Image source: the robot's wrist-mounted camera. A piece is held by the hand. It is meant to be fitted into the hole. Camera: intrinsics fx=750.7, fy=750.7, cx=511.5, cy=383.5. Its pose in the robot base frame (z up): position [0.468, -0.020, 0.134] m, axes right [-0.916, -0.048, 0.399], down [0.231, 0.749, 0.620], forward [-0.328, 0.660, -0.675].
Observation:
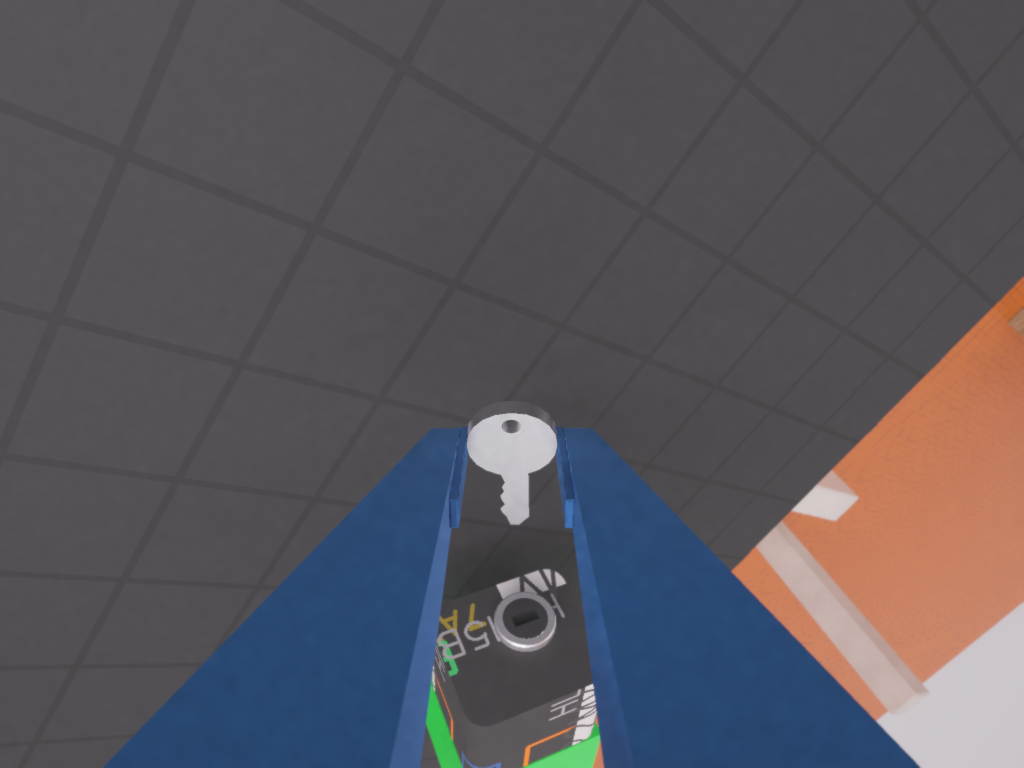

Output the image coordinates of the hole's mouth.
(525, 618)
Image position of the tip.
(514, 520)
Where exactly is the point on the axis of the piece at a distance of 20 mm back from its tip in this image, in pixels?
(512, 463)
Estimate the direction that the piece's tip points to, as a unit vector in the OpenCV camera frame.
[0.02, 0.74, 0.67]
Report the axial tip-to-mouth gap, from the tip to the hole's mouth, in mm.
43.4
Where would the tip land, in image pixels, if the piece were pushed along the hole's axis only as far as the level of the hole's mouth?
(507, 619)
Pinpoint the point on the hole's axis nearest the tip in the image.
(536, 519)
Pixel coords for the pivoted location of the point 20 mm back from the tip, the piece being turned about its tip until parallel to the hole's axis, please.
(519, 462)
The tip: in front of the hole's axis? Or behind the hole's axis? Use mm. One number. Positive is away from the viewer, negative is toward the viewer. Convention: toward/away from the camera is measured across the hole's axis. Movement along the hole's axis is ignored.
-0.9
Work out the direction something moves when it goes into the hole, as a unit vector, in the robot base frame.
[0.00, 1.00, 0.00]
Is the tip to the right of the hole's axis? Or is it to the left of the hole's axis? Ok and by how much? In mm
5.0 mm left
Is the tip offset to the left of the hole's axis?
yes
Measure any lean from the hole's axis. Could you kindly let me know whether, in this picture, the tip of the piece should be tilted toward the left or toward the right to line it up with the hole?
The tip should be tilted toward the left.
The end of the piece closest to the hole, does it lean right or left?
It leans right.
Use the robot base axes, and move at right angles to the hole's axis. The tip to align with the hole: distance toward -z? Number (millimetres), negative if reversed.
-1.6
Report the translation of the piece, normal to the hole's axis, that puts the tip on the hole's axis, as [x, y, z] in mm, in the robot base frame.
[-4.8, 0.0, 1.6]
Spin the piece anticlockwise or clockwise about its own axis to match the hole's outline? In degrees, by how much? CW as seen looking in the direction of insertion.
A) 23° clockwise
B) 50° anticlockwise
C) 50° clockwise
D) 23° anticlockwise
D
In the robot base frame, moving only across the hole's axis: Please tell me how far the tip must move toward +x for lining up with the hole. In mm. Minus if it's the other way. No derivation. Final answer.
-4.8
